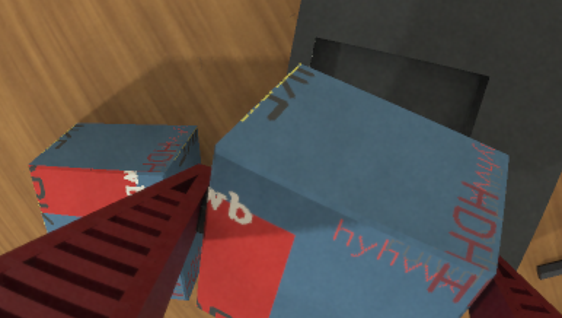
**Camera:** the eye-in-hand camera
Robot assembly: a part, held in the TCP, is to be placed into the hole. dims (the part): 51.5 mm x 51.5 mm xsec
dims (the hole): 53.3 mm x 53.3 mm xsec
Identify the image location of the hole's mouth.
(383,138)
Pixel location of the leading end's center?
(370,188)
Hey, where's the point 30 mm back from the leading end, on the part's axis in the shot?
(328,272)
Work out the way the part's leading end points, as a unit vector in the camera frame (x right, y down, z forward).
[0.32, -0.48, 0.82]
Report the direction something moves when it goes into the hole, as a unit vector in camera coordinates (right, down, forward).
[0.00, -0.38, 0.92]
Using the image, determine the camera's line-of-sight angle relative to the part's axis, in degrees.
40.1°
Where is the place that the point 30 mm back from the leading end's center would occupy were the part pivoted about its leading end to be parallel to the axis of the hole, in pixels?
(376,262)
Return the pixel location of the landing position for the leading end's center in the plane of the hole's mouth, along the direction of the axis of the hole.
(365,139)
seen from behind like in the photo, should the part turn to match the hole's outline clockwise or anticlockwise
anticlockwise
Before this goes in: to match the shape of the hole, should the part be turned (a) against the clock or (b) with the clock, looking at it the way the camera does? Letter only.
a
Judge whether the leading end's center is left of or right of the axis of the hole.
left
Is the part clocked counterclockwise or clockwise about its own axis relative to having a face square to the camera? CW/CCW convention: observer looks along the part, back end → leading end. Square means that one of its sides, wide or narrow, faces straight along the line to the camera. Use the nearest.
counterclockwise
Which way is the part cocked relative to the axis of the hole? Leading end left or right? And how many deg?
right, 19.7°
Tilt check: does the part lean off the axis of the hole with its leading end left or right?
right
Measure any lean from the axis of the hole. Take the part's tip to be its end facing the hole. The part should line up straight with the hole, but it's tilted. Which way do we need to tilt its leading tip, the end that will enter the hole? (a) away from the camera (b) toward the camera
a
